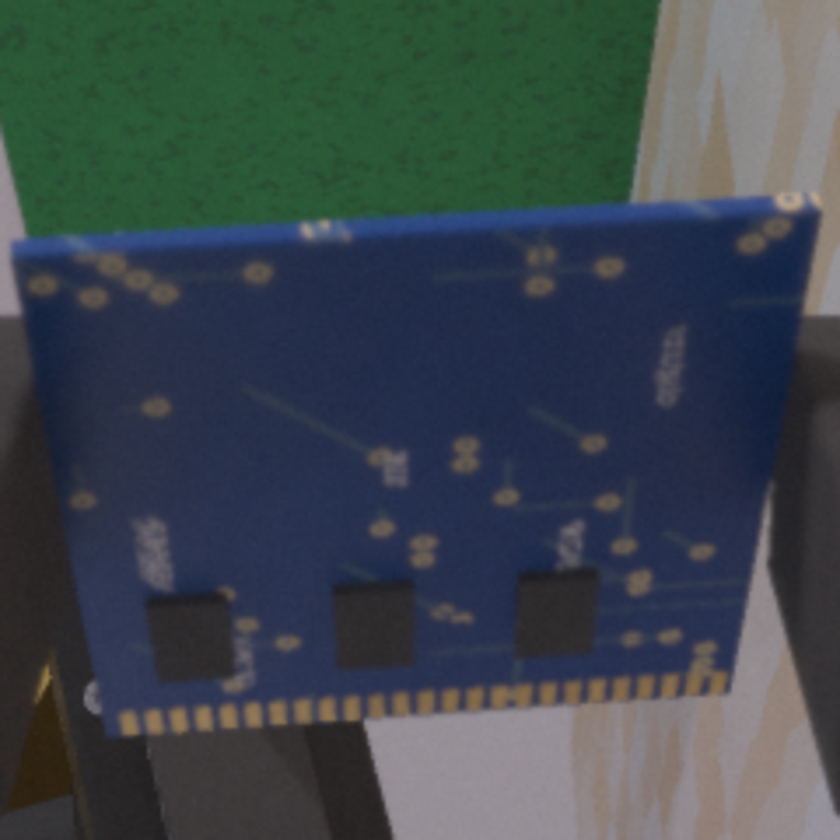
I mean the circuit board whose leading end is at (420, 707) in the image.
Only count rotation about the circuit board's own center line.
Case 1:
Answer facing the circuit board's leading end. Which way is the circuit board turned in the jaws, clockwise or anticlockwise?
Clockwise
